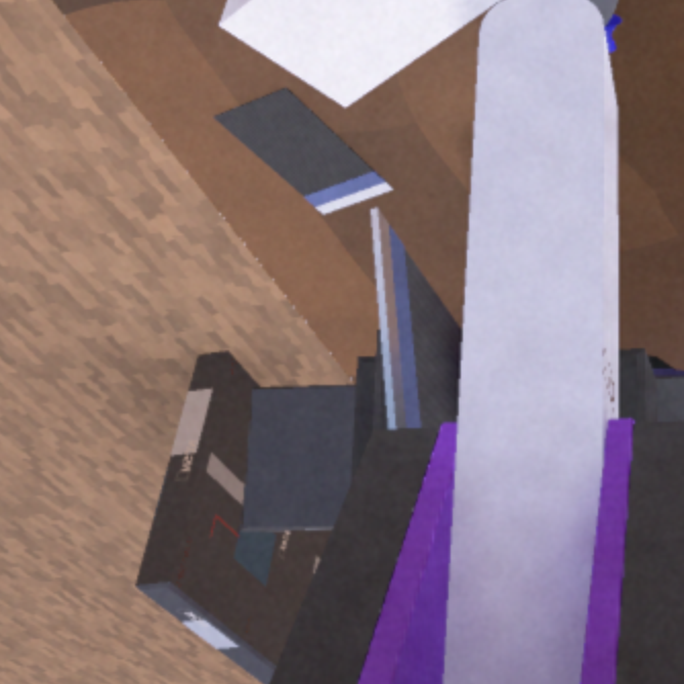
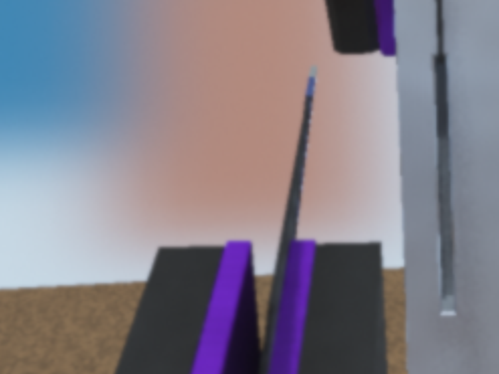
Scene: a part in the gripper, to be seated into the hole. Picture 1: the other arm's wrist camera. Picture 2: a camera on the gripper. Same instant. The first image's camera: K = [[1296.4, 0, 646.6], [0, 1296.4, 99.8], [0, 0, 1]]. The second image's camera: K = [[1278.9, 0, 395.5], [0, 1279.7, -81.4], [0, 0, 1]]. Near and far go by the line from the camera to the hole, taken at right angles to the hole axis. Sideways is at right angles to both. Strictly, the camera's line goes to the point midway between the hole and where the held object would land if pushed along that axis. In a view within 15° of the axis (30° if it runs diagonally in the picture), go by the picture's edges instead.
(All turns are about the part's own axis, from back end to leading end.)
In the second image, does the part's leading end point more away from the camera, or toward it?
Away
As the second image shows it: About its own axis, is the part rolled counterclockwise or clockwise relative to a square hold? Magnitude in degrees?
Clockwise, 9 degrees
